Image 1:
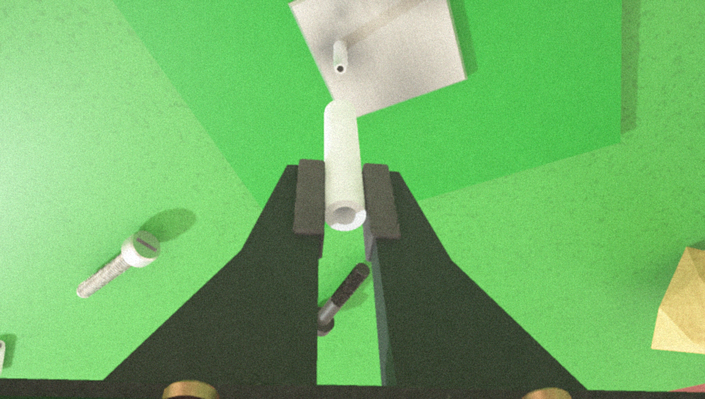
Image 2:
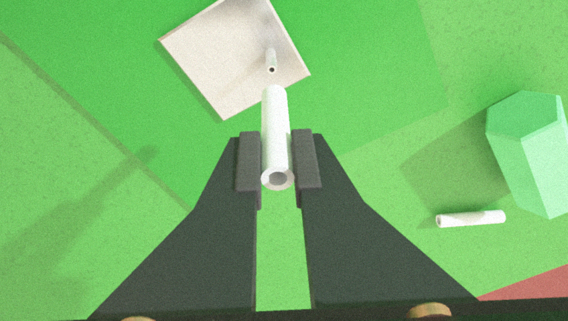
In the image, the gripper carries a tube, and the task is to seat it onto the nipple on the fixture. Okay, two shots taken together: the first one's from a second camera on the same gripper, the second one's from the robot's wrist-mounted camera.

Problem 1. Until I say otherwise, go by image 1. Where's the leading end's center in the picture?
[340, 112]

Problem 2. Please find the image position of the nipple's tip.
[340, 68]

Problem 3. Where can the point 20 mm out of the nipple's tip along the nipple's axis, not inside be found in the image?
[340, 103]

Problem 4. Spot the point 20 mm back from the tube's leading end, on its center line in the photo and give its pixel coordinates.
[342, 157]

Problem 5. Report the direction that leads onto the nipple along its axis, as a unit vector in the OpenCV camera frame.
[-0.01, -0.65, 0.76]

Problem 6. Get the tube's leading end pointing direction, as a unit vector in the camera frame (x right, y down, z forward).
[-0.03, -0.63, 0.77]

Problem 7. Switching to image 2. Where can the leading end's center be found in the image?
[273, 95]

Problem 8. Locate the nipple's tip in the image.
[271, 69]

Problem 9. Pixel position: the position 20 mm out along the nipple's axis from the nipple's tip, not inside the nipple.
[274, 95]

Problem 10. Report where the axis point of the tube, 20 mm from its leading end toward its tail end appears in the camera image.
[275, 131]

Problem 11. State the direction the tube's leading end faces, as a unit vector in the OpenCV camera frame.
[-0.03, -0.63, 0.77]

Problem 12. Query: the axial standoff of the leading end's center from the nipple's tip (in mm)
22

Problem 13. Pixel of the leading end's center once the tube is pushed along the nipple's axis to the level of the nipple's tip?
[271, 66]

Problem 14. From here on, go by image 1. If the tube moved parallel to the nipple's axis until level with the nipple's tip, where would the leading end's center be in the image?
[340, 73]

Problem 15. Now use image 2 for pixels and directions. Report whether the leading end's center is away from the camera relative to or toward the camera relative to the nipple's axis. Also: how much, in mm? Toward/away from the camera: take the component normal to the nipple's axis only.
1 mm toward

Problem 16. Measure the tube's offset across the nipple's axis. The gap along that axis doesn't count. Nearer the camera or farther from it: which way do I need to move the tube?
Farther from it.

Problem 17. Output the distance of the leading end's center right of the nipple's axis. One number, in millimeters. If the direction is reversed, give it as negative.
0

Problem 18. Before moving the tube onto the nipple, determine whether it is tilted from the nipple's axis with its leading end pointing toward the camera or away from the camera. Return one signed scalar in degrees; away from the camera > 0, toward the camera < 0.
-1.4

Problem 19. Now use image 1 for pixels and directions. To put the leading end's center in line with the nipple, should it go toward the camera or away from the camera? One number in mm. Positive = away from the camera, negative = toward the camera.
-1

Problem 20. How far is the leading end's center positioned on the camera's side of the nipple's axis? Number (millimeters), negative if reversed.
-1
